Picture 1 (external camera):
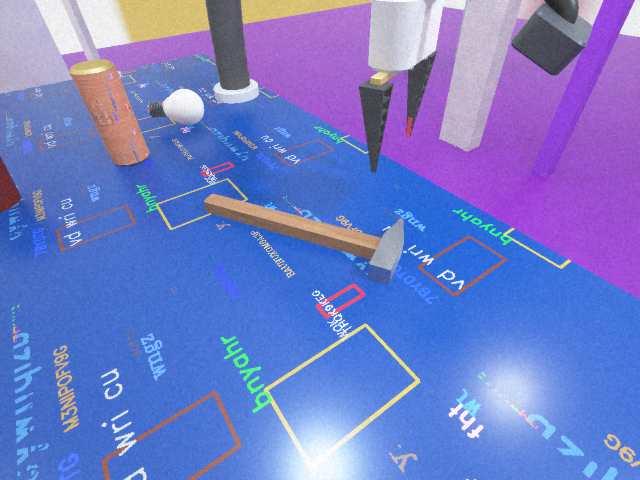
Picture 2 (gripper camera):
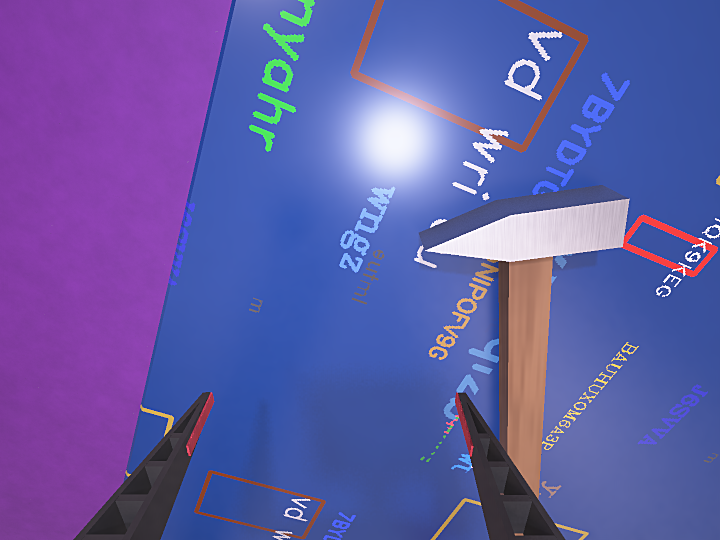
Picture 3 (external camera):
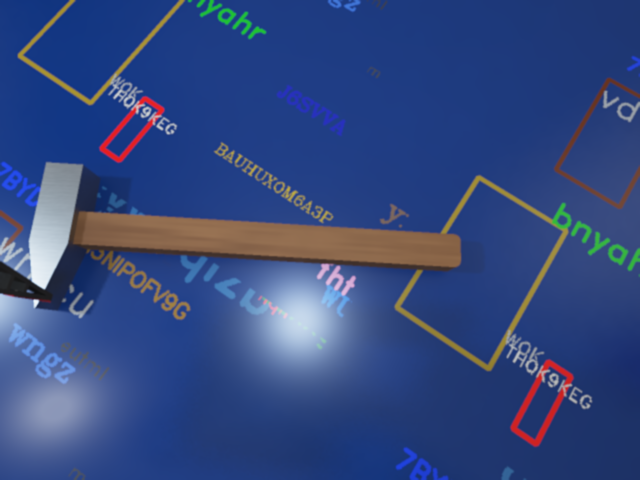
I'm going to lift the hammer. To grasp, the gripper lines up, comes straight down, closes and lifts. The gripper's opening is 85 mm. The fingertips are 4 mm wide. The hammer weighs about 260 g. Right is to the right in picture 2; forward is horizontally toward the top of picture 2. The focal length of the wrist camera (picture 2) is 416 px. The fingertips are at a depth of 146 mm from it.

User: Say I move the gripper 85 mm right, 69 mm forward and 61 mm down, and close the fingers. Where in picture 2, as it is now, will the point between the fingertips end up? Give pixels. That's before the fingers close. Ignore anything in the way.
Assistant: (547, 162)

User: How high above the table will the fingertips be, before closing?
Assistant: 9 mm

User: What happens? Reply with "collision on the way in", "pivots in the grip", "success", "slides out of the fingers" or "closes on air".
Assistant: closes on air
